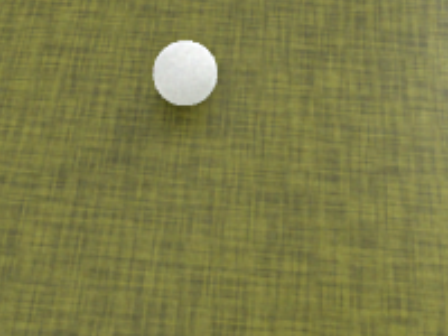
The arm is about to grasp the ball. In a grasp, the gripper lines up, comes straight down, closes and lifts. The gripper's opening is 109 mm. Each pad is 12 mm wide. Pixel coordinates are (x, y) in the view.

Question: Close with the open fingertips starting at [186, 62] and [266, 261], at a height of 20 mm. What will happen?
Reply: A finger hits the ball on the way in.
